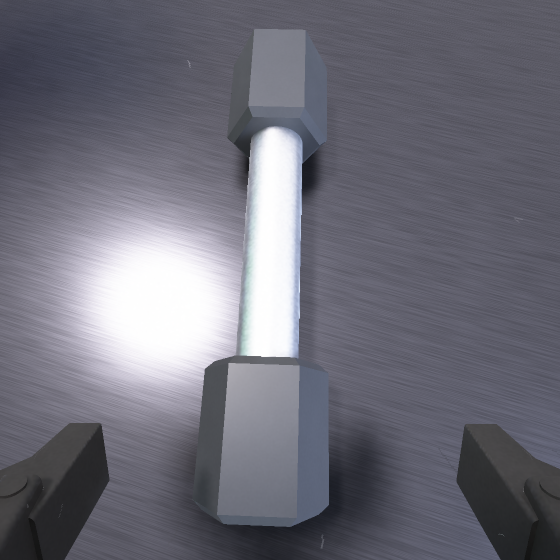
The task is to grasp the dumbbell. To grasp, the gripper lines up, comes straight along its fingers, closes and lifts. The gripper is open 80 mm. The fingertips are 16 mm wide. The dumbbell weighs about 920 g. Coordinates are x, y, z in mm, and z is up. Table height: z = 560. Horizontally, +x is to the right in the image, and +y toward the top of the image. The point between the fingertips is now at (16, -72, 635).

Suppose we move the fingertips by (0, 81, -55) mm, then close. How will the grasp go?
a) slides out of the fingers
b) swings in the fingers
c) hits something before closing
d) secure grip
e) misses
d

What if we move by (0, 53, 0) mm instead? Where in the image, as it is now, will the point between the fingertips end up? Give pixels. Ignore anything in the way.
(282, 239)

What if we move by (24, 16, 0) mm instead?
(383, 378)

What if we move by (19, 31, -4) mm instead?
(356, 321)

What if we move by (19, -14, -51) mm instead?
(337, 484)

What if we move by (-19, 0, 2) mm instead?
(195, 454)

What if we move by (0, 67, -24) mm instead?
(282, 232)
